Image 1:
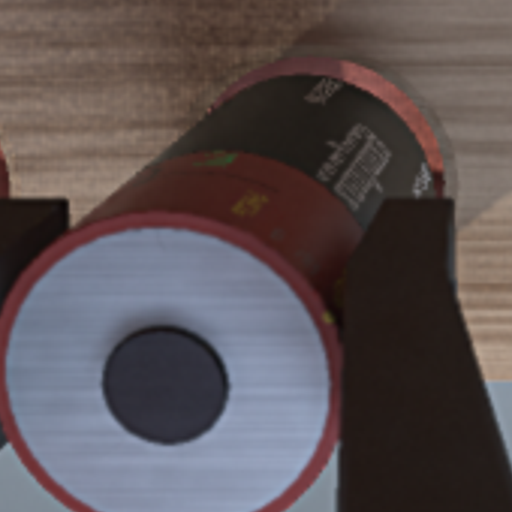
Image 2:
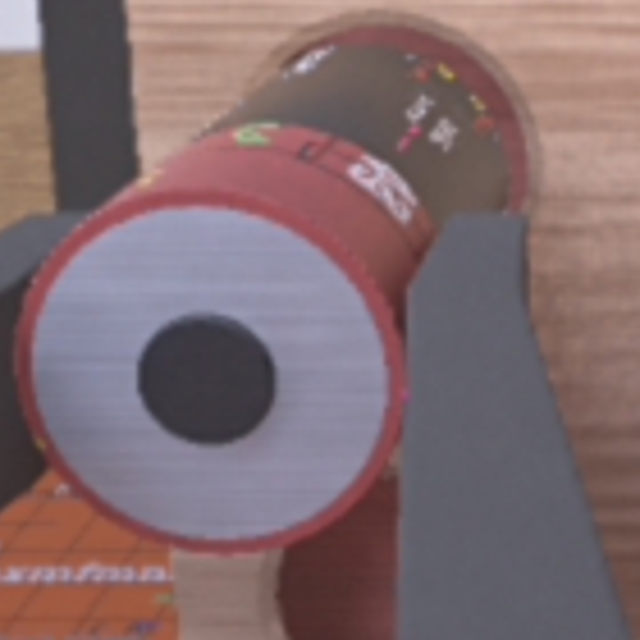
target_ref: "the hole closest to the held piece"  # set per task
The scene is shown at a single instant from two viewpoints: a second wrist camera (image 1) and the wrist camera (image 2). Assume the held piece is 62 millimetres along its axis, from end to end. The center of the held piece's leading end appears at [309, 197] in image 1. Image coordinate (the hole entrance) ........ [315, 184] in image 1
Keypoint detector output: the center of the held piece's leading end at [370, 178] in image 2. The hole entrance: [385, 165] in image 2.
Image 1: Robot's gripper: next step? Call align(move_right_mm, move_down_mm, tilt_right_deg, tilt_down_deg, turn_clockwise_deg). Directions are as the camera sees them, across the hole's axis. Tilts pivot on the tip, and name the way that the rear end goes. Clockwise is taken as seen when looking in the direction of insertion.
align(-0.5, 0.0, 0, 0, 0)

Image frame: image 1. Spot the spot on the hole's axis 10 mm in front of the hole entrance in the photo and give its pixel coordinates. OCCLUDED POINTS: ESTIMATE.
[298, 206]

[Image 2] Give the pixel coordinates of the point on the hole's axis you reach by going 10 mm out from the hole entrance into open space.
[366, 187]

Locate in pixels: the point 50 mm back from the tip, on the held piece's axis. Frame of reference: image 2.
[247, 329]

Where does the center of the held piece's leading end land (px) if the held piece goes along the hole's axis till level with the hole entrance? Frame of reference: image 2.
[380, 165]

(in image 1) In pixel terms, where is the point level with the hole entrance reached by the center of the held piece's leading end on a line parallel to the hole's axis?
[318, 184]

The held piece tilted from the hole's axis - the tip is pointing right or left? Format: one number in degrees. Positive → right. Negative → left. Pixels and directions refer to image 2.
0.1
